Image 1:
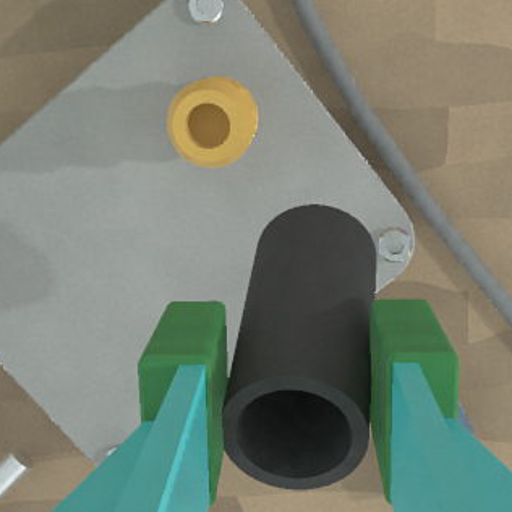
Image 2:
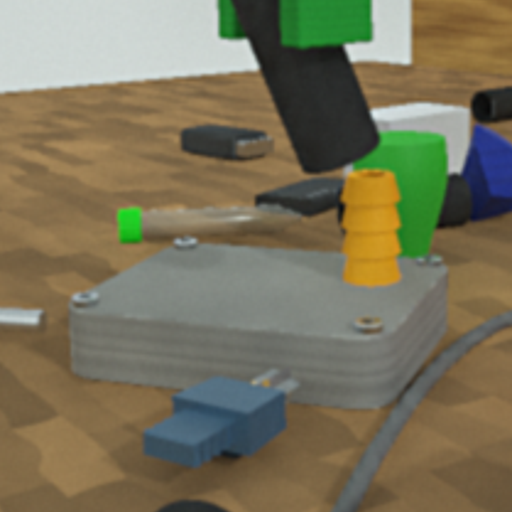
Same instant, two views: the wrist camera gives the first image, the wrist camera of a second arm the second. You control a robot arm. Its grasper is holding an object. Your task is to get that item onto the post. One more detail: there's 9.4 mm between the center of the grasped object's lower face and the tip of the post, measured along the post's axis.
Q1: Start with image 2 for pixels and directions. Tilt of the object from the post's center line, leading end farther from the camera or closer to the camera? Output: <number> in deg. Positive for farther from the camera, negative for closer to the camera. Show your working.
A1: If it were straight, the object would be seen about 80° from end-on
It's seen about 73° from end-on
Its back end leans 80 - 73 = 7° closer to the camera, so its leading end points farther from the camera
Final answer: 7
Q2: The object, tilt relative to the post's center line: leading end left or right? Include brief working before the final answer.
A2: Leading end at (341, 155)
20 mm back along its center line: (309, 74)
If it were straight, that would be at (340, 66)
The difference has a component of 31.2 px left
At about 4.5 px/mm, that's 31.2 / 4.5 = 6.9 mm
Its back end leans asin(6.9 / 20) = 20° that way, so its leading end points right
Final answer: Right
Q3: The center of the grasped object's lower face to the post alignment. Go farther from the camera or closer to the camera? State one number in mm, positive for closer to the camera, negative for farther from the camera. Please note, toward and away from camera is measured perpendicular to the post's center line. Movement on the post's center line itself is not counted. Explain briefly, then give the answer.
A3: Leading end at (341, 155), post at (370, 174)
Gap along the axis ≈ 9.4 mm
Pushed straight on, it lands at (342, 196)
Its miss has a component of 21.3 px closer to the camera
Scale that way ≈ 0.83 px/mm
Offset = 21.3 / 0.83 = 25.7 mm
Final answer: -25.7
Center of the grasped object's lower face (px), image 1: (316, 257)
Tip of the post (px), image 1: (207, 126)
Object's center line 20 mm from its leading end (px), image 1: (307, 328)
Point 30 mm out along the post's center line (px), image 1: (190, 140)
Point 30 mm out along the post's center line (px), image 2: (368, 53)
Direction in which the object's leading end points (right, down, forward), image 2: [0.38, 0.88, 0.30]
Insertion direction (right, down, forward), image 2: [0.03, 0.98, 0.20]
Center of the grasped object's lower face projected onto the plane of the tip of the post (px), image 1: (315, 246)
